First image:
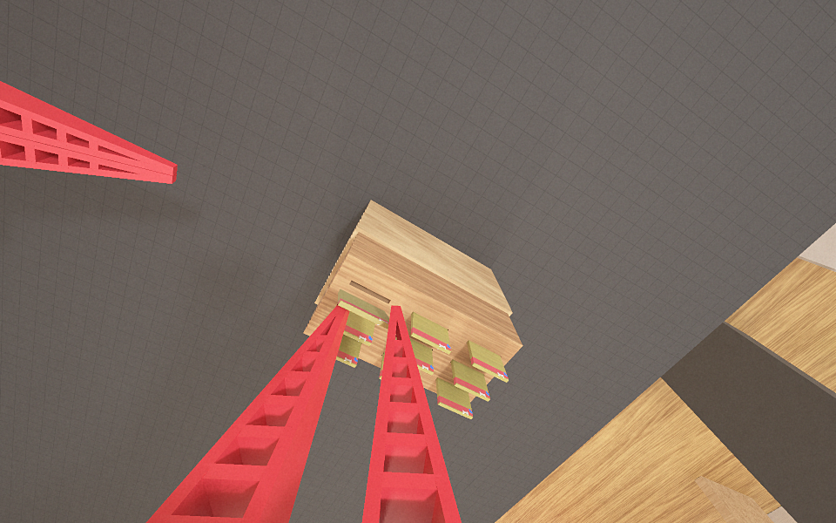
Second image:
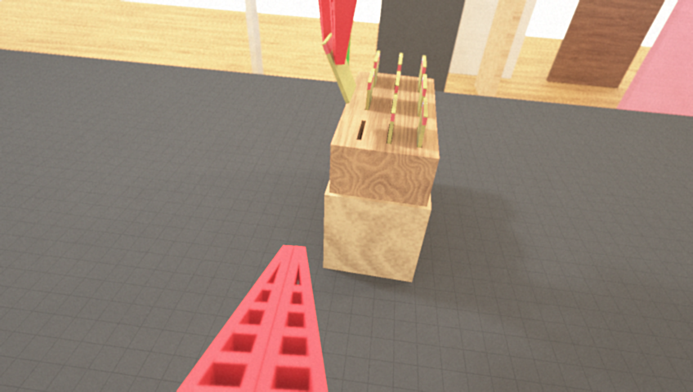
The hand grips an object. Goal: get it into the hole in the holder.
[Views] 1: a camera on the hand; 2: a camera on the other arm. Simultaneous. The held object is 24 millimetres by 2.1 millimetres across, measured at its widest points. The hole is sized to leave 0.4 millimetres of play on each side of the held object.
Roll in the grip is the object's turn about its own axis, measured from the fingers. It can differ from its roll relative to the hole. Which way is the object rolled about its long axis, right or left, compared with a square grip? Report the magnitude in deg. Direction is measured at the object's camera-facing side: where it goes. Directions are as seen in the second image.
25° left
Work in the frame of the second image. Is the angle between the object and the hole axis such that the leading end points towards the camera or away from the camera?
towards
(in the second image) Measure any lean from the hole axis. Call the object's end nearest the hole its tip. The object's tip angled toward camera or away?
toward
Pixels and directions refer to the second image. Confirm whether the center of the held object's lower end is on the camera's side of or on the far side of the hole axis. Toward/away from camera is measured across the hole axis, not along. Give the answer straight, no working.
camera's side
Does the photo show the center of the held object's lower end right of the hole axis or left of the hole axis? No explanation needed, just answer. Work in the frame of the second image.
left
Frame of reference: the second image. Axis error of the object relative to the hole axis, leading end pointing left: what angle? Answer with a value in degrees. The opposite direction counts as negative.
-25
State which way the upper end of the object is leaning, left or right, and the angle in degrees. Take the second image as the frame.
Left, 25 degrees
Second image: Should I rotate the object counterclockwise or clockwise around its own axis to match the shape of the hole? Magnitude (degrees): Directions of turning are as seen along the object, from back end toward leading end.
0°
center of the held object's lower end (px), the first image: (361, 302)
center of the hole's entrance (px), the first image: (370, 292)
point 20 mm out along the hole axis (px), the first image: (365, 312)
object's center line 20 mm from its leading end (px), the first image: (365, 310)
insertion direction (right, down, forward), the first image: [0.00, -0.41, 0.91]
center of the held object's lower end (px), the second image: (351, 94)
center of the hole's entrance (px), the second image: (361, 129)
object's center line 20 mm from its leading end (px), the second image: (337, 59)
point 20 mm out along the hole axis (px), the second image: (364, 98)
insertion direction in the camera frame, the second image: [-0.05, 0.78, 0.63]
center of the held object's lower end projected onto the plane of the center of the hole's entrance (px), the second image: (349, 132)
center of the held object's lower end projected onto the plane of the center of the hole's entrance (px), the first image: (368, 279)
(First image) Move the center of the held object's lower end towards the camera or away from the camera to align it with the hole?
away
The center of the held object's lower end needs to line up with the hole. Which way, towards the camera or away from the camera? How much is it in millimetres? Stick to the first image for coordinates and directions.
8 mm away
